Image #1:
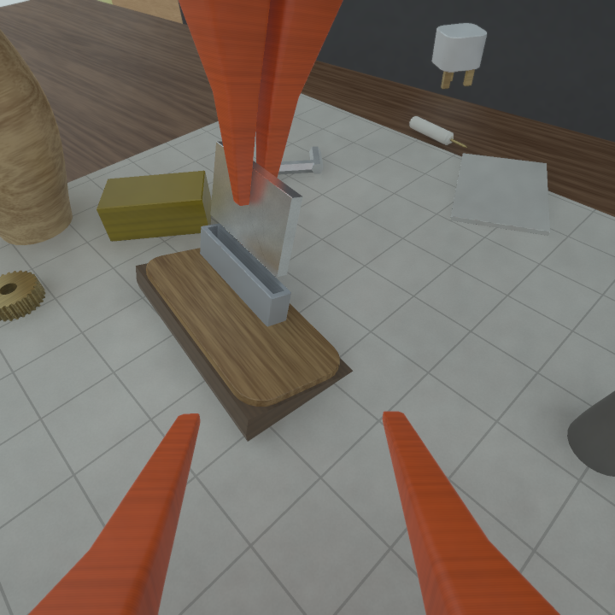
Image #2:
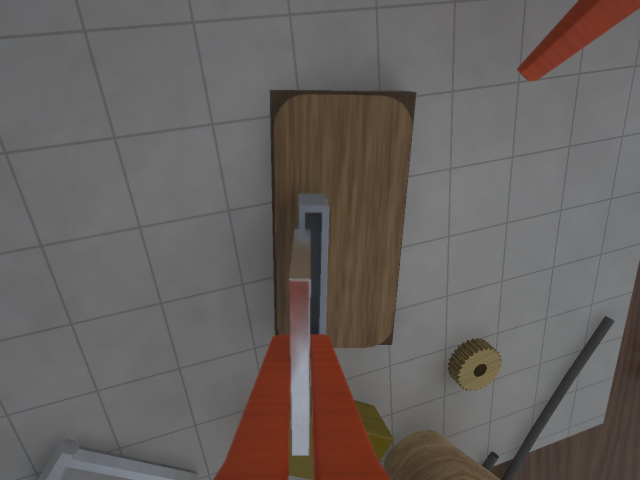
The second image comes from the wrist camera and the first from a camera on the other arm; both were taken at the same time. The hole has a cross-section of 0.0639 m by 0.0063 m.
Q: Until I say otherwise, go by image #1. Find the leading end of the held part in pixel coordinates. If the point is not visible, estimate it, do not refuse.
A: x=245, y=242
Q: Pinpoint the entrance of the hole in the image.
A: x=243, y=256
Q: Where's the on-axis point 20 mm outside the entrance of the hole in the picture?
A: x=246, y=221
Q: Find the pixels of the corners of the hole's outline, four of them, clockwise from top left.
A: x=207, y=227, x=217, y=225, x=284, y=290, x=273, y=294
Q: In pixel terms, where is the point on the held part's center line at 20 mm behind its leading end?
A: x=250, y=206
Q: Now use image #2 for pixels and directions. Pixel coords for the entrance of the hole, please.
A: x=312, y=290
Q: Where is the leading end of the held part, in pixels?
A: x=302, y=306
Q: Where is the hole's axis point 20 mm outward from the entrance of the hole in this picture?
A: x=313, y=317
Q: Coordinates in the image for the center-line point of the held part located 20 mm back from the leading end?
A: x=301, y=336
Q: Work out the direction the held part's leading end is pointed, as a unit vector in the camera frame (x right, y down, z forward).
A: [-0.01, -0.35, 0.94]
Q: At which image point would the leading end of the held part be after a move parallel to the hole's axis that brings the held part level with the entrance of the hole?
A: x=302, y=300
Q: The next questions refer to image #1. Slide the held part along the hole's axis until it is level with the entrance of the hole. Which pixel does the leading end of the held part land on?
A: x=245, y=251
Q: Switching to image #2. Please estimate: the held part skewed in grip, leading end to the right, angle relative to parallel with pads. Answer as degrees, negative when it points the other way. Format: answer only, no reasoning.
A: 1.5
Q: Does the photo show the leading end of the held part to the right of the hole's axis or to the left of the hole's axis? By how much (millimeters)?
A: 4 mm left
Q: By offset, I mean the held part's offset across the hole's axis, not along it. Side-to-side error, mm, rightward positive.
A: -4 mm
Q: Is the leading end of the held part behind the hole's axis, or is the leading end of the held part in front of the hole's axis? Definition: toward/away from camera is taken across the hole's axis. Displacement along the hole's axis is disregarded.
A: behind
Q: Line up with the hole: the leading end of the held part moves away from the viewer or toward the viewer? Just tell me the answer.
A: toward
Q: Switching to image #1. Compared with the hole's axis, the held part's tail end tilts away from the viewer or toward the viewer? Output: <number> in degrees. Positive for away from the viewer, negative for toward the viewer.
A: 0.8
